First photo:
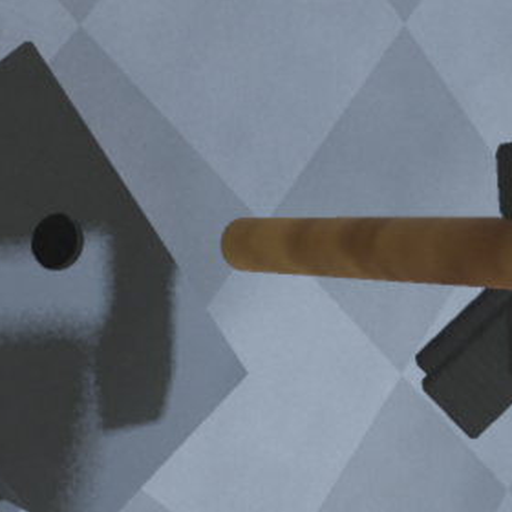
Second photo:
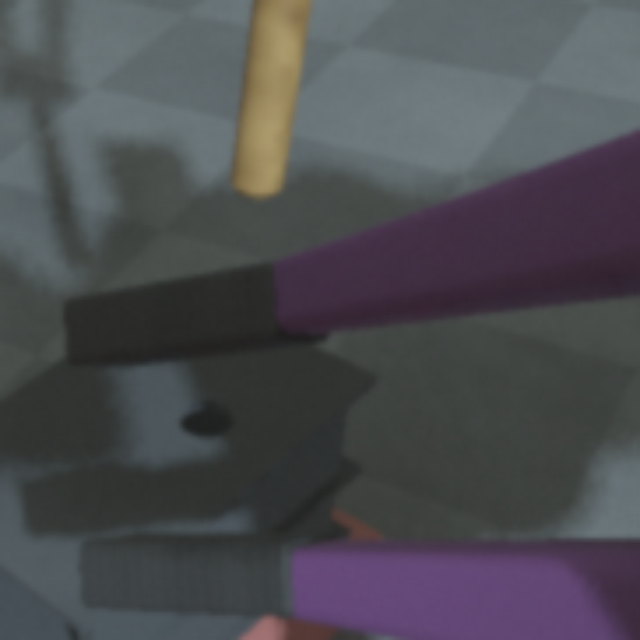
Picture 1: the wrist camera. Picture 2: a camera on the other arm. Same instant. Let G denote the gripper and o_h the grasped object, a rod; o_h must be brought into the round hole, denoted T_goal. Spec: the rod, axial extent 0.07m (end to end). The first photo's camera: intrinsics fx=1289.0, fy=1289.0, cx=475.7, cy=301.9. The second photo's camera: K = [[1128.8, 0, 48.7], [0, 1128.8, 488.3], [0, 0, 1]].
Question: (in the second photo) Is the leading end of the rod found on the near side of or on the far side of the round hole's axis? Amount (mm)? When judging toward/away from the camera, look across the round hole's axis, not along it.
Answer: near side, 0.2 mm
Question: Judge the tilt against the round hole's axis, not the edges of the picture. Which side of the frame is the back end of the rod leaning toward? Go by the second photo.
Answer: Right
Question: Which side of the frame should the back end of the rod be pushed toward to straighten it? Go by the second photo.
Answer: Left
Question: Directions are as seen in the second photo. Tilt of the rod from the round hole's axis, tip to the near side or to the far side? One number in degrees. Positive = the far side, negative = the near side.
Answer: -12
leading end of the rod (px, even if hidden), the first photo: (241, 244)
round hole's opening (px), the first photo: (58, 242)
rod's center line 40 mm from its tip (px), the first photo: (446, 251)
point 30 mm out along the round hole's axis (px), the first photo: (191, 276)
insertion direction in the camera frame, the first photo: [-0.75, -0.17, 0.64]
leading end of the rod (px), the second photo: (255, 191)
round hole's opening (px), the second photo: (206, 419)
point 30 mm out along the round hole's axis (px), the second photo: (211, 242)
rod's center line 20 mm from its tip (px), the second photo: (280, 15)
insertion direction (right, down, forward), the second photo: [0.08, 0.70, 0.71]
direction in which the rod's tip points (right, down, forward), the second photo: [-0.03, 0.82, 0.57]
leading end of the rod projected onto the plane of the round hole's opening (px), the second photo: (241, 421)
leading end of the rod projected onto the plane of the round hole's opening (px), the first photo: (68, 206)
